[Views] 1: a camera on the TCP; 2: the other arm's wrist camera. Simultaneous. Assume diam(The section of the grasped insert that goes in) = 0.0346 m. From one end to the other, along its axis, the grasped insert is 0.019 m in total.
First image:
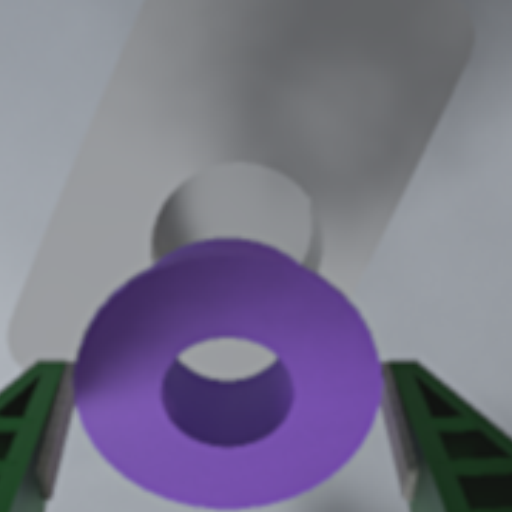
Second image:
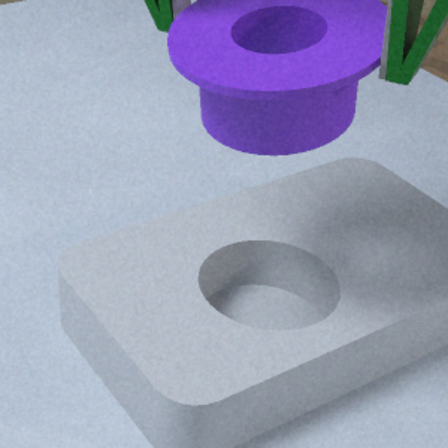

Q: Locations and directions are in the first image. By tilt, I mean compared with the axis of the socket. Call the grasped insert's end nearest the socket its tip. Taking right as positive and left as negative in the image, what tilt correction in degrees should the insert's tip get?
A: -6°

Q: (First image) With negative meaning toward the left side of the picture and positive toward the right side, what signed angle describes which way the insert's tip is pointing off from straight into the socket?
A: +6°
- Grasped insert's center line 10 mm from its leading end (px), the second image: (277, 69)
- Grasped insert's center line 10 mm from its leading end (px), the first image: (227, 362)
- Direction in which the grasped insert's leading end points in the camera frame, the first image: [0.00, -0.44, 0.90]
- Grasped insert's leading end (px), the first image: (227, 330)

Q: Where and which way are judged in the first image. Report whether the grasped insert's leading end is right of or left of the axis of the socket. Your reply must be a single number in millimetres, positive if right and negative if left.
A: -5.5
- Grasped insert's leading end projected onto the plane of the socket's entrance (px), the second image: (250, 275)
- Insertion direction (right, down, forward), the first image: [-0.07, -0.29, 0.96]
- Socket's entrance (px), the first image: (237, 247)

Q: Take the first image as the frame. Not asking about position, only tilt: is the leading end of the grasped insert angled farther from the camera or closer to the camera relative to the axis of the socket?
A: Closer
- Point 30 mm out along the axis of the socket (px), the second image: (287, 185)
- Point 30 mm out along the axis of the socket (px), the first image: (250, 292)
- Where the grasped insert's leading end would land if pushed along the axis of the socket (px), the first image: (212, 250)
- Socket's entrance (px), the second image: (269, 282)
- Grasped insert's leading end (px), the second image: (277, 109)

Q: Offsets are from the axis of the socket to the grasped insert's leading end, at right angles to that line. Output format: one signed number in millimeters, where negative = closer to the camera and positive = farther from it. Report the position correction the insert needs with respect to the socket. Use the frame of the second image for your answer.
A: -1.6

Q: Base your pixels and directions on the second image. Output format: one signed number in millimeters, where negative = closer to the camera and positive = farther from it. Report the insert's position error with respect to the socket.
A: 1.6
